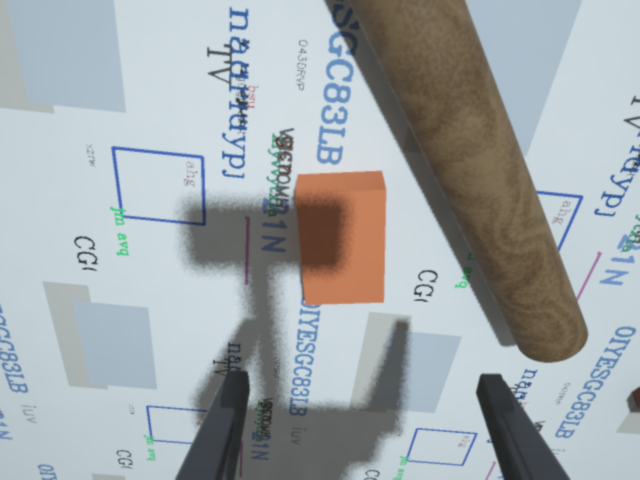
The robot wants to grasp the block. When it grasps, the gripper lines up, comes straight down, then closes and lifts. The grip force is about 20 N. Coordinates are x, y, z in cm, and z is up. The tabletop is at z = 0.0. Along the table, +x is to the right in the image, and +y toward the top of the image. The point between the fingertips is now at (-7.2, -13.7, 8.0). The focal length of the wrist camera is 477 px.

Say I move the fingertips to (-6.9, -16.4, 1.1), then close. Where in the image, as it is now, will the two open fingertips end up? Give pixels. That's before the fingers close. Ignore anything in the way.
(284, 298) and (431, 299)

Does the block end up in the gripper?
No
